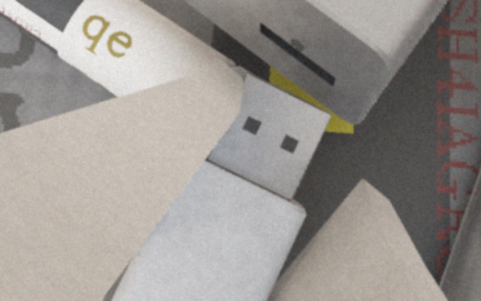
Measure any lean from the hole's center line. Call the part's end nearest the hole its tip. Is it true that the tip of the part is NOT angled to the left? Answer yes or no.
no
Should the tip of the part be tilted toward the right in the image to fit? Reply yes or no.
yes
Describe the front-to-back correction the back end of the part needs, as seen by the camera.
Leaning toward the camera
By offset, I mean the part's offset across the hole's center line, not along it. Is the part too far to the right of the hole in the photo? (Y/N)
Y
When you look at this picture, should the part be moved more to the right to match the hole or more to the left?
left
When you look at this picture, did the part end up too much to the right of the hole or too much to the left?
right
